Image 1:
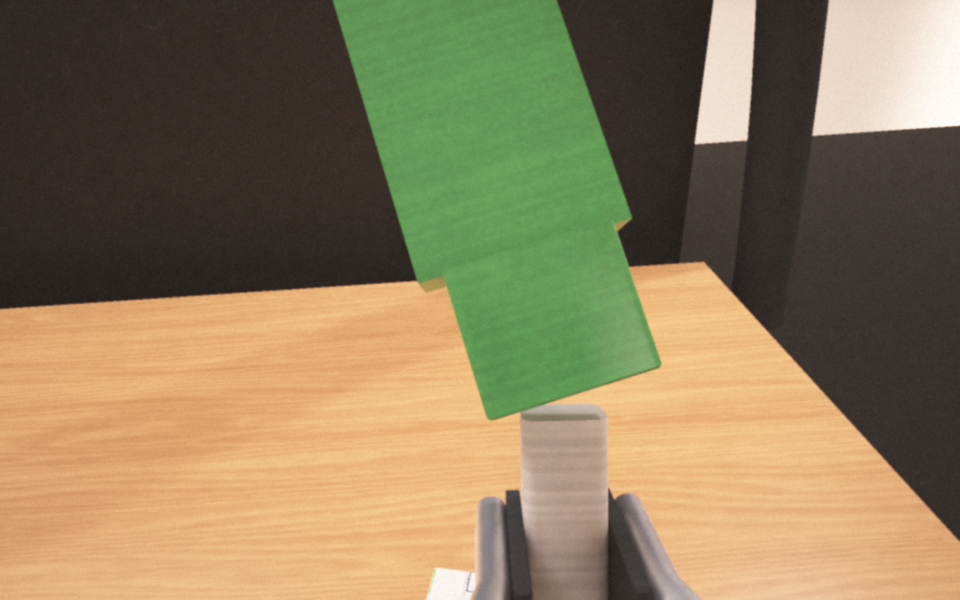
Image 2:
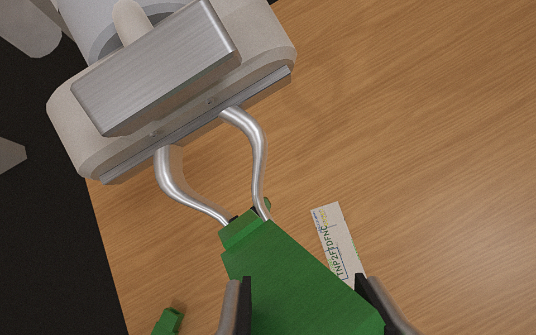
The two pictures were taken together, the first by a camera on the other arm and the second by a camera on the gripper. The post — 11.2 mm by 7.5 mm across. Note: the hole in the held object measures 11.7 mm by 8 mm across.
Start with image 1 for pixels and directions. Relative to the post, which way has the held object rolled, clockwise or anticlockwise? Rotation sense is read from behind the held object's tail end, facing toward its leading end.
anticlockwise
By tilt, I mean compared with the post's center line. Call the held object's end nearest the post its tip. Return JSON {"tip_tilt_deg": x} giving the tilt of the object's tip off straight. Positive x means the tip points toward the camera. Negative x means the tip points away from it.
{"tip_tilt_deg": 9}
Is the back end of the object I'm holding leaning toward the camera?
No.
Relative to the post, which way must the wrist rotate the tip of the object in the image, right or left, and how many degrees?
Left, 17 degrees
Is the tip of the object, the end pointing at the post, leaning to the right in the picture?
Yes
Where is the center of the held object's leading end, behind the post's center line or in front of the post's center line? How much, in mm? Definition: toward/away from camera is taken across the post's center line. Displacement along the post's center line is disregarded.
in front, 8.8 mm
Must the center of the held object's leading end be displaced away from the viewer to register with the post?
yes
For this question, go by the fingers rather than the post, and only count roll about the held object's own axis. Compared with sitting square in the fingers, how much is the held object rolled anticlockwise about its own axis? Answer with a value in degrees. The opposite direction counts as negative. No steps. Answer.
31
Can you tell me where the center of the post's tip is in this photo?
(562, 411)
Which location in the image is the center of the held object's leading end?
(564, 389)
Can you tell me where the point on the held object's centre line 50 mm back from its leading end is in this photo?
(441, 8)
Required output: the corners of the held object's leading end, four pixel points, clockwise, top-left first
(485, 408), (624, 364), (666, 366), (487, 422)
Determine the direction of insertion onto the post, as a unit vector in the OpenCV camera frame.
[0.03, 1.00, 0.09]
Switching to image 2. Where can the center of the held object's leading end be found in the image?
(242, 232)
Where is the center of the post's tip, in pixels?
(251, 245)
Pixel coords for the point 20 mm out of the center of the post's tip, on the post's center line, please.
(247, 261)
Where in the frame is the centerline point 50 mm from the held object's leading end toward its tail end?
(276, 280)
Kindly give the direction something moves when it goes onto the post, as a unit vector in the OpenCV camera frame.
[0.04, -0.08, 1.00]
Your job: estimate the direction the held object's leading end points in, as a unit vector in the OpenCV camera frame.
[-0.29, -0.09, 0.95]
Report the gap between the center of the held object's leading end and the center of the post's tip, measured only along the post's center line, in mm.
5.4 mm
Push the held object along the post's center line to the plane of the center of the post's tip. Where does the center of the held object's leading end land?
(243, 229)
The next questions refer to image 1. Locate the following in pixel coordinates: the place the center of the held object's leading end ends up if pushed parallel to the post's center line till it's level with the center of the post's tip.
(565, 434)
